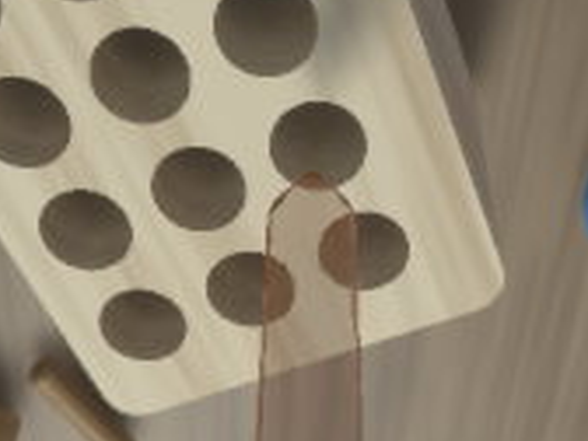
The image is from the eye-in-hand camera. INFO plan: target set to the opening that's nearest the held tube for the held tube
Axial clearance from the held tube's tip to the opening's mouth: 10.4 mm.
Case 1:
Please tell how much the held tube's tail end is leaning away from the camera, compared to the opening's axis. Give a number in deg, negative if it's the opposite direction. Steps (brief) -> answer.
If it were straight, the held tube would be seen about 31° from end-on
It's seen about 31° from end-on
Its tail end leans 31 - 31 = 0°
=> 0
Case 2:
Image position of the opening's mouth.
(318, 146)
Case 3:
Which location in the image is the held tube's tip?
(312, 181)
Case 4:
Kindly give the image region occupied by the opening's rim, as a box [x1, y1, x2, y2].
[268, 100, 367, 190]
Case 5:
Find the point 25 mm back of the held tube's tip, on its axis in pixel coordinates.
(311, 271)
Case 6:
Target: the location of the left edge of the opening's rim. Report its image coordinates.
(268, 146)
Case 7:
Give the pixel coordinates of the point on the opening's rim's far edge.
(317, 190)
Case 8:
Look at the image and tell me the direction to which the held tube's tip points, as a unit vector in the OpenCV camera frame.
[0.00, -0.72, 0.69]
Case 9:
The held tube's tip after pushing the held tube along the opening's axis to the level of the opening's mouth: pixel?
(312, 147)
